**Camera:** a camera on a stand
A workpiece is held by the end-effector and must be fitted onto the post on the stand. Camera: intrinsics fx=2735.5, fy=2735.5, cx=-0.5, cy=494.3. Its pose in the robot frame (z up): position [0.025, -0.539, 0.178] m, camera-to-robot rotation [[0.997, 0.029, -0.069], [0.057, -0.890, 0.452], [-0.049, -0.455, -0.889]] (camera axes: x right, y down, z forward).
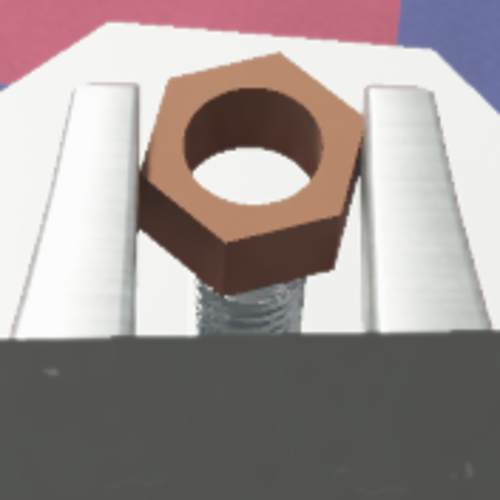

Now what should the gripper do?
It's lined up and straight, so slide it straight on.

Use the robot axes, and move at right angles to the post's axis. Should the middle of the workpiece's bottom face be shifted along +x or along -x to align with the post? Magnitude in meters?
+x, 0.0002 m

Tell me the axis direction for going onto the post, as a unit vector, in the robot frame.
[0.00, 0.00, -1.00]

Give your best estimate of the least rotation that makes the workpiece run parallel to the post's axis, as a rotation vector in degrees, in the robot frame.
[0, 0, 0]
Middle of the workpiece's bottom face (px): (249, 204)
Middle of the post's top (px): (249, 249)
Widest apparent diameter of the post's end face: 116 px
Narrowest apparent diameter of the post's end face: 97 px
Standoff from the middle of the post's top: 0.0066 m
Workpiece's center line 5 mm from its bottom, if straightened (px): (251, 170)
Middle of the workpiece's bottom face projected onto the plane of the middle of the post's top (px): (246, 248)
